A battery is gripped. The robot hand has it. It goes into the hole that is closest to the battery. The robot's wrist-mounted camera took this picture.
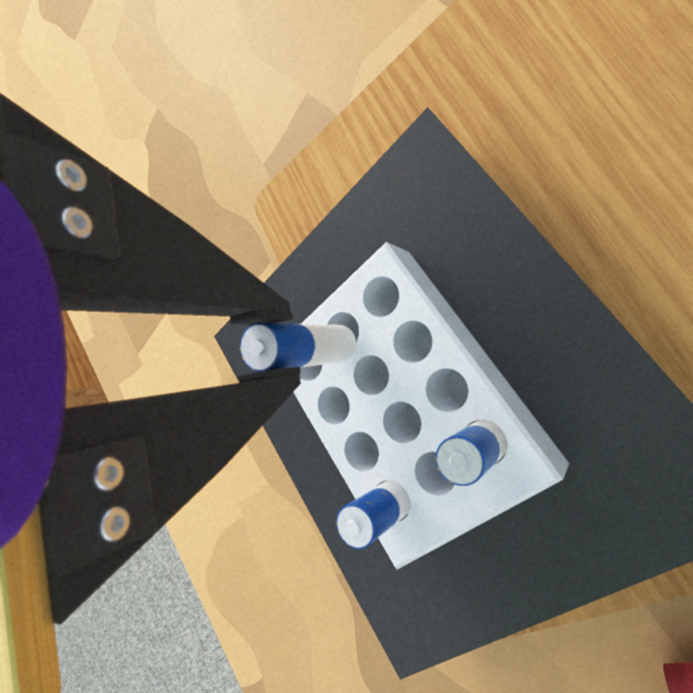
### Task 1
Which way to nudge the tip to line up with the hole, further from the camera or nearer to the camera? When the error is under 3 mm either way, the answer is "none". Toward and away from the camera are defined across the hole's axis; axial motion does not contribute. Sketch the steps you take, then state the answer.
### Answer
Tip at x=339, y=343, hole at x=342, y=331
Gap along the axis ≈ 5.5 mm
Pushed straight in, it lands at x=347, y=343
Its miss has a component of 5.1 px nearer to the camera
Scale that way ≈ 2.16 px/mm
Offset = 5.1 / 2.16 = 2.4 mm
So: none
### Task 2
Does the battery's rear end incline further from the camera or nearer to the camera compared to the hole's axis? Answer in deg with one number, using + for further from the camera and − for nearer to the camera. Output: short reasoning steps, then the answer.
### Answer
Tip at x=339, y=343
50 mm back along its center line: x=258, y=347
If it were straight, that would be at x=250, y=343
The difference has a component of 8.2 px nearer to the camera
At about 2.61 px/mm, that's 8.2 / 2.61 = 3.1 mm
Its rear end leans asin(3.1 / 50) = 4° that way, so its tip points further from the camera
So: -4
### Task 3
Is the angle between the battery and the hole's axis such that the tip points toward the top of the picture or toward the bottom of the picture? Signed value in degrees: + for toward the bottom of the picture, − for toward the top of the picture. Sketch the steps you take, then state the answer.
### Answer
Tip at x=339, y=343
50 mm back along its center line: x=258, y=347
If it were straight, that would be at x=250, y=343
The difference has a component of 3.3 px toward the bottom of the picture
At about 3.45 px/mm, that's 3.3 / 3.45 = 1.0 mm
Its rear end leans asin(1.0 / 50) = 1° that way, so its tip points toward the top of the picture
So: -1
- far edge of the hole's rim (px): x=325, y=331
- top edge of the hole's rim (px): x=342, y=311
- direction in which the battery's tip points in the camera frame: [0.46, -0.03, 0.89]
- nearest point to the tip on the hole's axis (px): x=334, y=330
